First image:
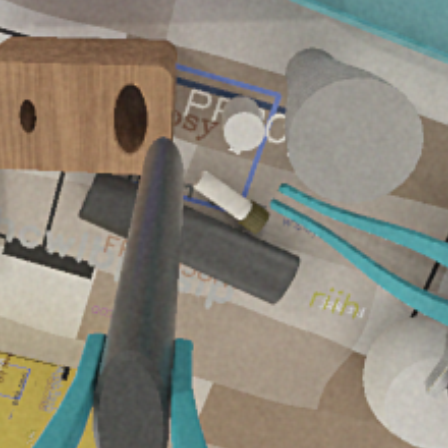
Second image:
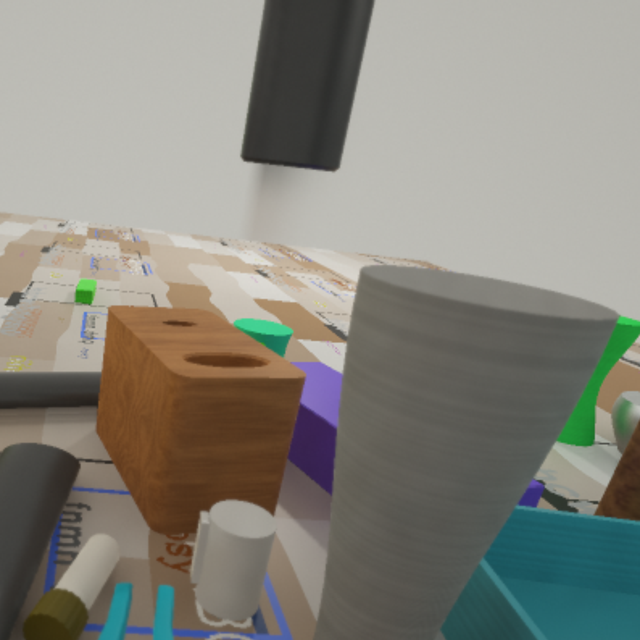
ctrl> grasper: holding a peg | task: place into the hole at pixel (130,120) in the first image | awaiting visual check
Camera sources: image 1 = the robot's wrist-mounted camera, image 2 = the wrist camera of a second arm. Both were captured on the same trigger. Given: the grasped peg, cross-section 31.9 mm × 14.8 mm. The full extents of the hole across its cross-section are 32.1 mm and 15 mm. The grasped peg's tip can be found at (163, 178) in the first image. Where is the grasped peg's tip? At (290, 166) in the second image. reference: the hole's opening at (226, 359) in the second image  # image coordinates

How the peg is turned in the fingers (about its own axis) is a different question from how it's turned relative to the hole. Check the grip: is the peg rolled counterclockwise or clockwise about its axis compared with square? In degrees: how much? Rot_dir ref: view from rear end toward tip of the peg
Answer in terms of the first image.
0°

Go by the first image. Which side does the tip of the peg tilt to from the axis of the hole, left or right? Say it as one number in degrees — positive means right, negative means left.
0

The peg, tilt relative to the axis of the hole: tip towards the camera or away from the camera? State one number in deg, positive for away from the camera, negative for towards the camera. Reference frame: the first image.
-1
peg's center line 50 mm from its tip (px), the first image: (153, 248)
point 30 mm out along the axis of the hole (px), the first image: (123, 142)
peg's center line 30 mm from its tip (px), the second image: (311, 50)
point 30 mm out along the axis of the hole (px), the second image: (241, 275)
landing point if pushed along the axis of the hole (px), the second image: (249, 377)
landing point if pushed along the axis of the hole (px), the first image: (170, 121)
